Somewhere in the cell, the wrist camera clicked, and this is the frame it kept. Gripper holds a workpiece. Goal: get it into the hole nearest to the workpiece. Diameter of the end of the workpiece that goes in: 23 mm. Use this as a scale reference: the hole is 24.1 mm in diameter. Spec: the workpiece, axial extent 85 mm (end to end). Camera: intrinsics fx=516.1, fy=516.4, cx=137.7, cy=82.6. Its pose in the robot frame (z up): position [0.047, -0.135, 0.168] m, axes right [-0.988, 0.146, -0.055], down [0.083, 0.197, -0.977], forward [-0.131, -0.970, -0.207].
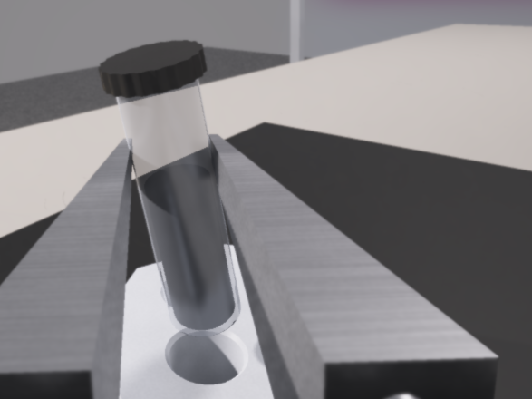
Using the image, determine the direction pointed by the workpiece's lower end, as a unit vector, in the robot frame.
[-0.17, -0.07, -0.98]
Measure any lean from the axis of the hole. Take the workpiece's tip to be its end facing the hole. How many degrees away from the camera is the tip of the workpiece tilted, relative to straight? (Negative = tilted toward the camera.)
6°
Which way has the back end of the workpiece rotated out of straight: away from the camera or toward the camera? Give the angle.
Toward the camera, 6°
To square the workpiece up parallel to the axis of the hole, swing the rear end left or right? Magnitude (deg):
8 degrees right
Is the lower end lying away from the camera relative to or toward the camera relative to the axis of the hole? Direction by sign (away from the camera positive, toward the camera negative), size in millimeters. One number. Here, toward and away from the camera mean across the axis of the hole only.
0
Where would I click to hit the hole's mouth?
(206, 352)
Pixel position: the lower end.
(205, 311)
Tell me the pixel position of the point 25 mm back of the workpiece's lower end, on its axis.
(190, 244)
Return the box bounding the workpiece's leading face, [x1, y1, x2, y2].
[173, 288, 237, 336]
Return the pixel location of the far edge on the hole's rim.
(205, 327)
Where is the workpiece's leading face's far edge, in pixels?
(203, 288)
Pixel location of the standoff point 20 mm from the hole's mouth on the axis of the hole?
(204, 297)
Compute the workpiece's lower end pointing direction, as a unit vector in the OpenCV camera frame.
[0.21, 0.93, 0.29]
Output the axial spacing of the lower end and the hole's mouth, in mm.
15
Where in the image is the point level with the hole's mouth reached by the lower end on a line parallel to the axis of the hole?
(206, 352)
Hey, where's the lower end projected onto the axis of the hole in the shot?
(204, 311)
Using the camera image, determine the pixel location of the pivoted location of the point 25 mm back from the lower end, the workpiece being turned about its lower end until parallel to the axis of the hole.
(202, 238)
